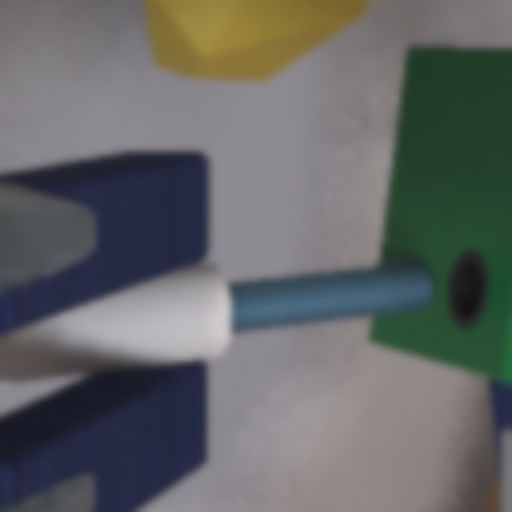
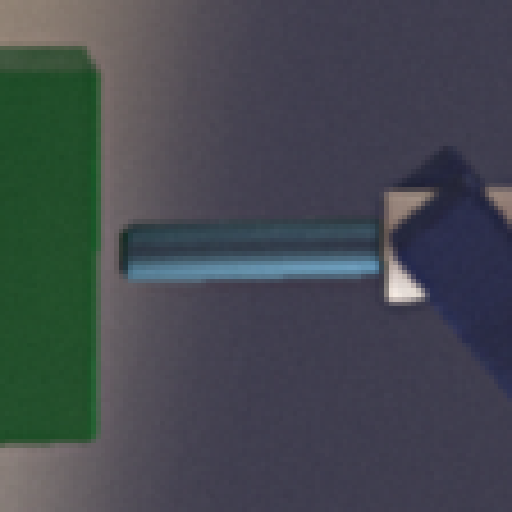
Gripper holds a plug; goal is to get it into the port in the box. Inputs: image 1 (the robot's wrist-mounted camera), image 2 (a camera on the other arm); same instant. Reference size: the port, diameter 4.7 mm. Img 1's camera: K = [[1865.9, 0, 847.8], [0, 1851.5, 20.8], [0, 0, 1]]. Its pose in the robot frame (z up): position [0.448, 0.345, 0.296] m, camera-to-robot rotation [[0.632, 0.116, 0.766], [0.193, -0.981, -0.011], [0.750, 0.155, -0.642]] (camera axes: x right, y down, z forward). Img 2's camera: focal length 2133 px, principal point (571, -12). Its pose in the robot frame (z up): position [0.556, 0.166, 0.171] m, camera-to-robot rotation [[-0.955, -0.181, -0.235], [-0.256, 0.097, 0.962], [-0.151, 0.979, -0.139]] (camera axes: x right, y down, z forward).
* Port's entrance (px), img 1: (467, 289)
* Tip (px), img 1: (427, 285)
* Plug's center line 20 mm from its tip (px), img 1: (187, 312)
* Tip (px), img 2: (120, 252)
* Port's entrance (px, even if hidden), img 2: (94, 308)
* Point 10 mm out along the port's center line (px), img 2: (242, 304)
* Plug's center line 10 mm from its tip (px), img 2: (269, 248)
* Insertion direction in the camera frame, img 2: [-0.97, -0.01, -0.26]
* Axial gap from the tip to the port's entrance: 1.7 mm
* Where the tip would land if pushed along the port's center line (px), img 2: (95, 253)
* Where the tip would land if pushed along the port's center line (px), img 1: (445, 285)
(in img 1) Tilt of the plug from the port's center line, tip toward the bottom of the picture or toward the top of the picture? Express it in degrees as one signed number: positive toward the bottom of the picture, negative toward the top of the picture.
-9
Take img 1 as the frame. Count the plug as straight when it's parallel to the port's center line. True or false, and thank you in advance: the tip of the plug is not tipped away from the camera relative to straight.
True
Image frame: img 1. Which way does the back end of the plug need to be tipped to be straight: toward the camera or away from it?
The back end needs to be tipped toward the camera.
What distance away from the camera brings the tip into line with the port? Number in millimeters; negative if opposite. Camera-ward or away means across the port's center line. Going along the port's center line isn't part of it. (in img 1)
-3.8
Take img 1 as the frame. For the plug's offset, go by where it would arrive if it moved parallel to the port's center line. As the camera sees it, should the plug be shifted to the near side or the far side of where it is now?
the near side
